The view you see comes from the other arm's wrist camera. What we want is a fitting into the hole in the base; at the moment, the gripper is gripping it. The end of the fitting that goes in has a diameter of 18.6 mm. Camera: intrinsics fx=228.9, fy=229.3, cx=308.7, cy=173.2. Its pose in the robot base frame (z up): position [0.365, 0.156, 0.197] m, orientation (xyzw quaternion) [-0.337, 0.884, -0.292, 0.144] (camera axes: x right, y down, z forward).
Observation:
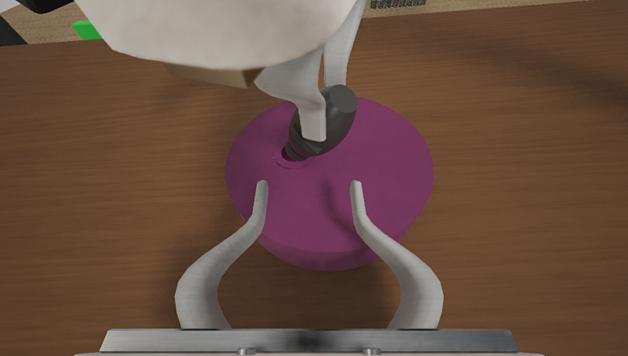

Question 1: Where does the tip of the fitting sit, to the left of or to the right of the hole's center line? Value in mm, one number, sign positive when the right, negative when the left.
2.6
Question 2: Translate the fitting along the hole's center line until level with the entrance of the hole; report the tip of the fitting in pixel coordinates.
x=298, y=156
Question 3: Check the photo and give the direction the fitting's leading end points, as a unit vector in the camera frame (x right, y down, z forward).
[-0.38, 0.27, 0.89]
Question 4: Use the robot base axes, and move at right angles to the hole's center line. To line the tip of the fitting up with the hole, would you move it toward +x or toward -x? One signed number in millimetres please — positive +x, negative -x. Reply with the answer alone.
5.5
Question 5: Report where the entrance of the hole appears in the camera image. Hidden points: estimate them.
x=294, y=151
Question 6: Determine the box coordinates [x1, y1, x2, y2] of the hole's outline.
[281, 142, 307, 161]
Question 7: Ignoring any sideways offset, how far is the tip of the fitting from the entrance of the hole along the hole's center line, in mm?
7.7 mm
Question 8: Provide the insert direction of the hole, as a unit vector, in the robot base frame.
[0.00, 0.00, -1.00]
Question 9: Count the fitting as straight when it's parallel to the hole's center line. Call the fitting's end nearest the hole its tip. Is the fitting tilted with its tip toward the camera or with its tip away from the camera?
It's tilted 25° with its tip away from the camera.
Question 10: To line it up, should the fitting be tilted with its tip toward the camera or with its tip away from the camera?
Tilt it 25° with its tip toward the camera.
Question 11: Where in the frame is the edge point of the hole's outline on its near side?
x=295, y=161
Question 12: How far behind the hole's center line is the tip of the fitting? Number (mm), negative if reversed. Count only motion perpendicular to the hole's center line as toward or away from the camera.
-5.0
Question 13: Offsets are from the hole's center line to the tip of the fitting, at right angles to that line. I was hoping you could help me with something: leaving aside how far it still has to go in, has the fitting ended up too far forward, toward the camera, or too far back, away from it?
forward
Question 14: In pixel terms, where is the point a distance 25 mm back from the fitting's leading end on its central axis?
x=311, y=133
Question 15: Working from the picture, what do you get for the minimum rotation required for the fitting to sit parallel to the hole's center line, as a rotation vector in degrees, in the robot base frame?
[-3, 33, 0]
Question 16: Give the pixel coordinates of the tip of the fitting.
x=297, y=148
